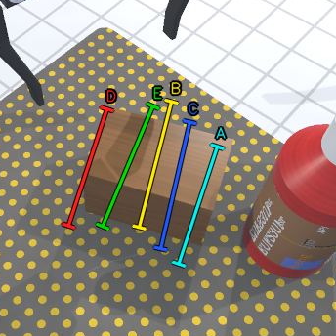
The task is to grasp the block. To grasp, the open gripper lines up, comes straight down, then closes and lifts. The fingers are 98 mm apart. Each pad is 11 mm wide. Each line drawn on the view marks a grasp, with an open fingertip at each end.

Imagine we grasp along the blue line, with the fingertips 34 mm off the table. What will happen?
It's held firmly, and lifts cleanly.
